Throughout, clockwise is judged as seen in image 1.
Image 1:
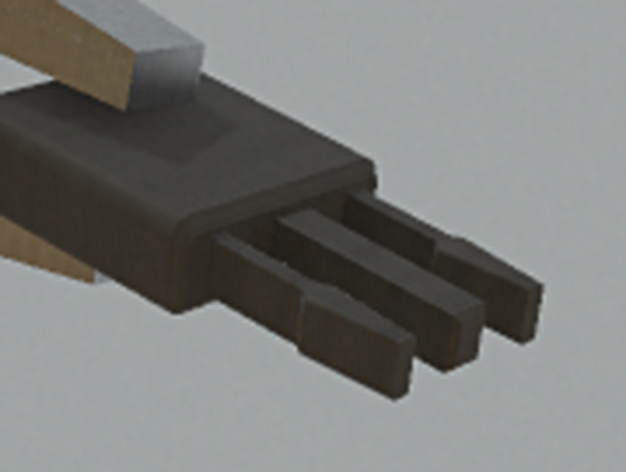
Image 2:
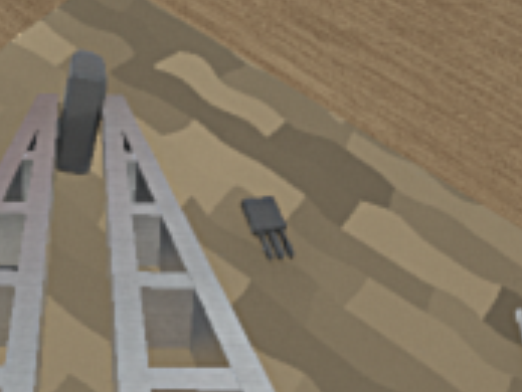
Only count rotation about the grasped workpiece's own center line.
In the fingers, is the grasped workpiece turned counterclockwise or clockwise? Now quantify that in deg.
10.1° counterclockwise

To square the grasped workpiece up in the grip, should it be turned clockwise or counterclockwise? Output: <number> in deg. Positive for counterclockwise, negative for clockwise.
-10.1
